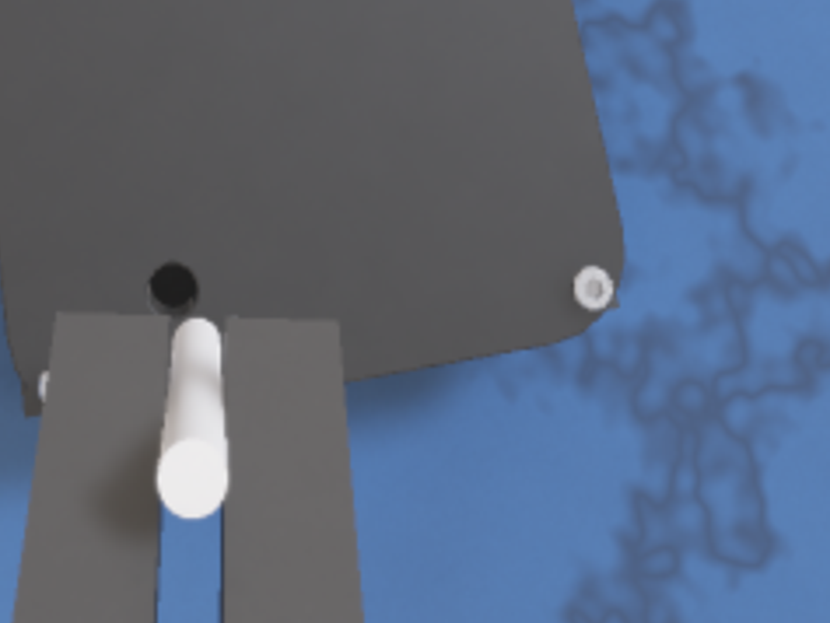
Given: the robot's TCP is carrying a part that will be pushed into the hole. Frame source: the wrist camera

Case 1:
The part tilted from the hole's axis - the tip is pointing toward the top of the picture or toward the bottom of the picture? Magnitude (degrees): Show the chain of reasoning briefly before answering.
Tip at [196, 344]
30 mm back along its center line: [194, 425]
If it were straight, that would be at [195, 452]
The difference has a component of 26.9 px toward the top of the picture
At about 16.14 px/mm, that's 26.9 / 16.14 = 1.7 mm
Its tail end leans asin(1.7 / 30) = 3° that way, so its tip points toward the bottom of the picture
Answer: down, 3°
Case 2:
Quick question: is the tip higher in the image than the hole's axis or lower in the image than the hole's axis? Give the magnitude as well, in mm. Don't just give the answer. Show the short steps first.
Tip at [196, 344], hole at [172, 291]
Gap along the axis ≈ 41.5 mm
Pushed straight in, it lands at [197, 257]
Its miss has a component of 33.9 px toward the top of the picture
Scale that way ≈ 9.11 px/mm
Offset = 33.9 / 9.11 = 3.7 mm
Answer: higher, 3.7 mm
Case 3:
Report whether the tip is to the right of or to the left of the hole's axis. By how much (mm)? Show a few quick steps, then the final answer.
Tip at [196, 344], hole at [172, 291]
Gap along the axis ≈ 41.5 mm
Pushed straight in, it lands at [197, 257]
Its miss has a component of 24.9 px right
Scale that way ≈ 8.38 px/mm
Offset = 24.9 / 8.38 = 3.0 mm
Answer: right, 3.0 mm
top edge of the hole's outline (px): [172, 264]
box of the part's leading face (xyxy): [173, 318, 219, 369]
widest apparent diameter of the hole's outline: 54 px
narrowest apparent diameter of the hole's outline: 49 px
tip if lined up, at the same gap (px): [163, 389]
